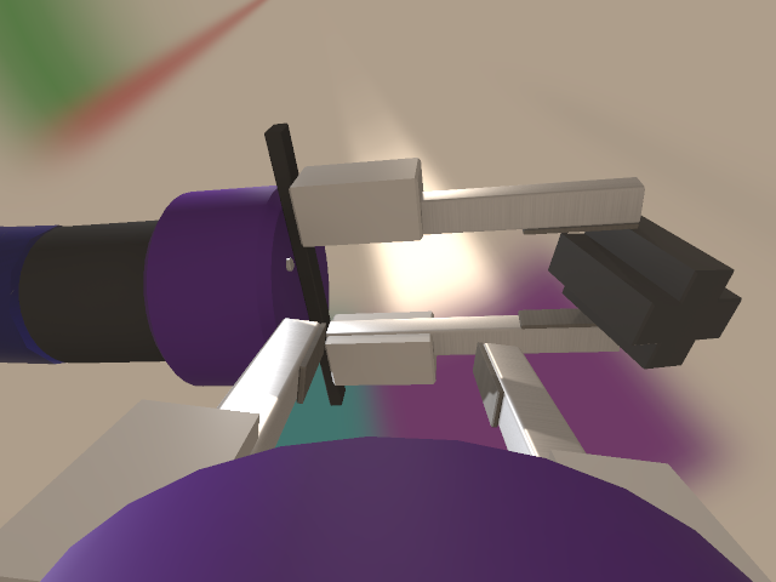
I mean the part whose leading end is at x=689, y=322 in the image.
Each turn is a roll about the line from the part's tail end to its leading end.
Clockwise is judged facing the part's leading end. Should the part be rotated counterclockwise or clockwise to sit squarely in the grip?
counterclockwise
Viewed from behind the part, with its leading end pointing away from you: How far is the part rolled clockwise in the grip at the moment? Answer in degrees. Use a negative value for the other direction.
-15
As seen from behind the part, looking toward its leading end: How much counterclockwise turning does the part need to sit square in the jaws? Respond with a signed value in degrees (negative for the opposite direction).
-15
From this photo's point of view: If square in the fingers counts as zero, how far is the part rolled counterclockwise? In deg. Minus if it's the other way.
-15
